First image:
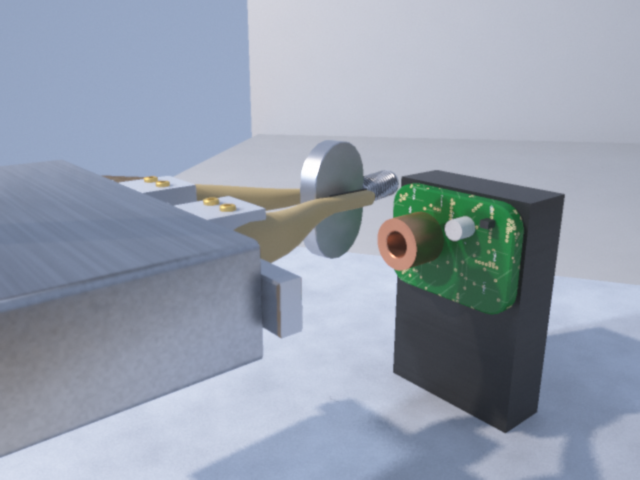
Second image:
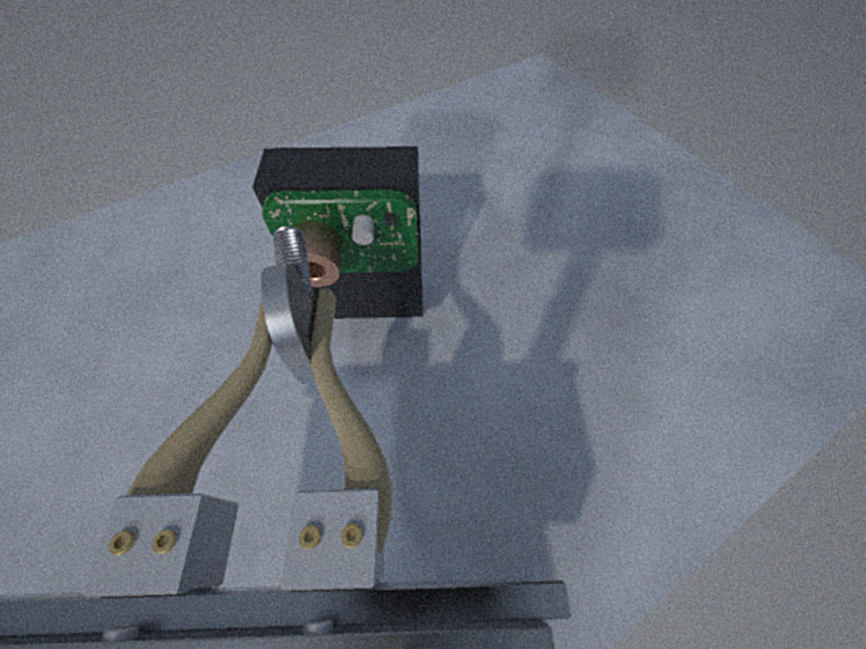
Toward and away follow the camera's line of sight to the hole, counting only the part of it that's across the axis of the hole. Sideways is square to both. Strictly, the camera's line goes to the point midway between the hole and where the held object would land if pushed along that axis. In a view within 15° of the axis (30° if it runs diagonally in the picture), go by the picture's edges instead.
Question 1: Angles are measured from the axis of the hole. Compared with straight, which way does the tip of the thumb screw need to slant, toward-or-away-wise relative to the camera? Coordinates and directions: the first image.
Toward the camera
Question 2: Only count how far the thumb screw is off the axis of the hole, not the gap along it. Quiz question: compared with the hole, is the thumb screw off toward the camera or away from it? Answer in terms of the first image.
Toward it
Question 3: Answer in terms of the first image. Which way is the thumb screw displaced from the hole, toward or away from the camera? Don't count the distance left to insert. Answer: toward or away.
toward
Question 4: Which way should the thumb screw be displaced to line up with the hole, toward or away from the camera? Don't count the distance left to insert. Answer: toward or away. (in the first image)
away
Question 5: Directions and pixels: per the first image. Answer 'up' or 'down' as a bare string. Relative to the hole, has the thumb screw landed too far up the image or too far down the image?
up
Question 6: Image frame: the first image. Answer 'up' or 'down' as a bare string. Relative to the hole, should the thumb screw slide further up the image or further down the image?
down
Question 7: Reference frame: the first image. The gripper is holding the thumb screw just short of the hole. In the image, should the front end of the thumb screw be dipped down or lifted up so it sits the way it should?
down
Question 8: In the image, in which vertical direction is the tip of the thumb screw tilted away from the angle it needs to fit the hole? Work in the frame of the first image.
Up
